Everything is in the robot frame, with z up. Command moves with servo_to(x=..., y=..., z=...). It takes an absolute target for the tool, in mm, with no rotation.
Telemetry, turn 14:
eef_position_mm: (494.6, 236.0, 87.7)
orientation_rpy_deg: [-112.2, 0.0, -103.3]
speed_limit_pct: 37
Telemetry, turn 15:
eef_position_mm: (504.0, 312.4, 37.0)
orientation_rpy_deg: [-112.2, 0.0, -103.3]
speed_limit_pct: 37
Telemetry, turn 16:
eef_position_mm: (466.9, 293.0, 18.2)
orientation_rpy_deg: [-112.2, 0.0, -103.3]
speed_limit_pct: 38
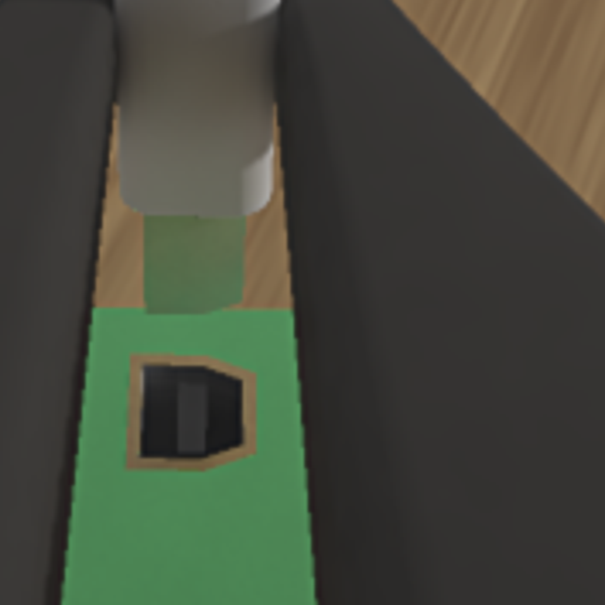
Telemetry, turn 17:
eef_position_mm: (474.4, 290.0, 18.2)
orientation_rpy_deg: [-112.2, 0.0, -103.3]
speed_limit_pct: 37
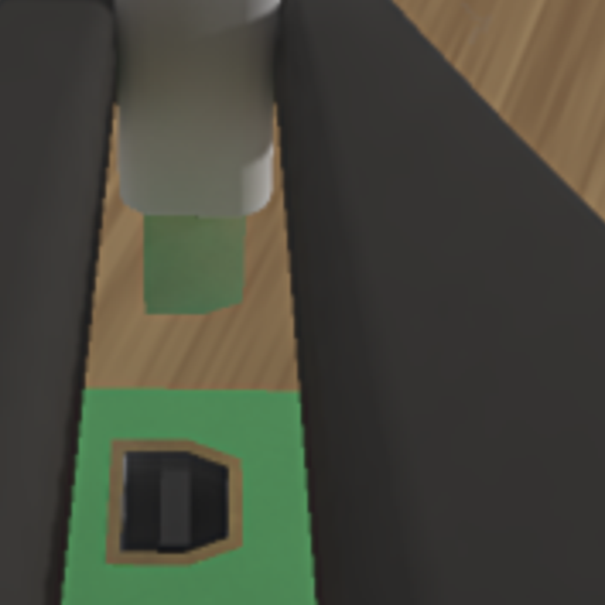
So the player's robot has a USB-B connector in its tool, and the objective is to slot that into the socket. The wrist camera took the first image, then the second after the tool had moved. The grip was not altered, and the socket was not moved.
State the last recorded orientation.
[-112.2, 0.0, -103.3]

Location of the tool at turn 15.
(504.0, 312.4, 37.0)
